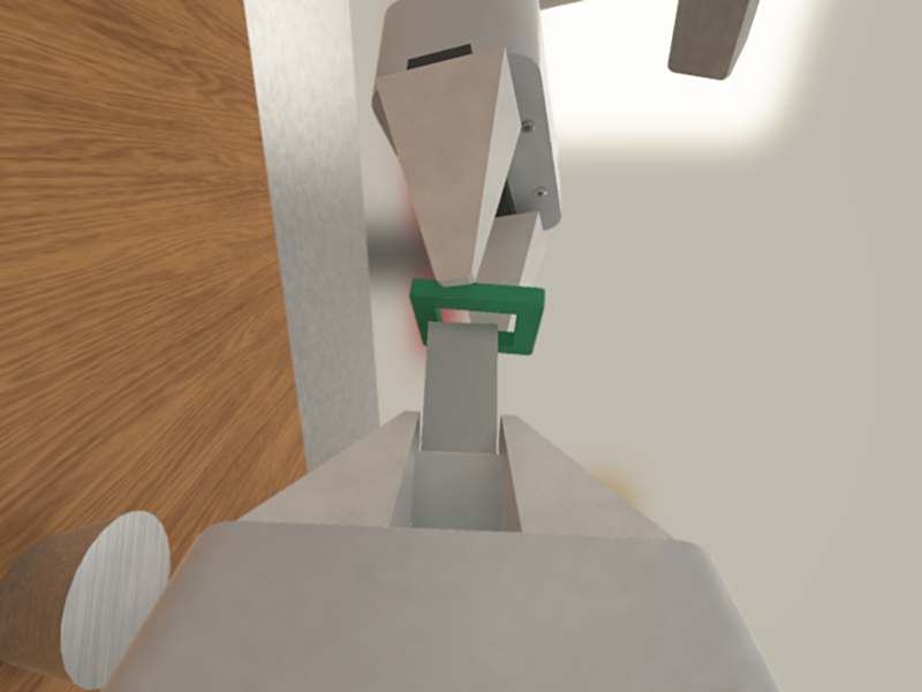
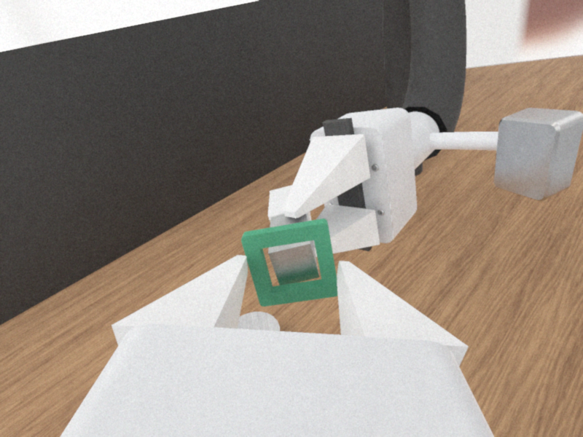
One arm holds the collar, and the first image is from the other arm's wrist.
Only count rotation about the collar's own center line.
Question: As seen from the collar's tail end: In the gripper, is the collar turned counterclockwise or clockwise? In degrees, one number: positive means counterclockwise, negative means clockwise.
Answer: 14

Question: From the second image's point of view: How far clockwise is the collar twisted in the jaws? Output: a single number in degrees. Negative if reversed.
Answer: -14

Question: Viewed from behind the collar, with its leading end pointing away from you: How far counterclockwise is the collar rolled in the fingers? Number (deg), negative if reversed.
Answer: 14

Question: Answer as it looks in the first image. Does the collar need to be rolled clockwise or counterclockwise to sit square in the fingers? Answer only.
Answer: Counterclockwise
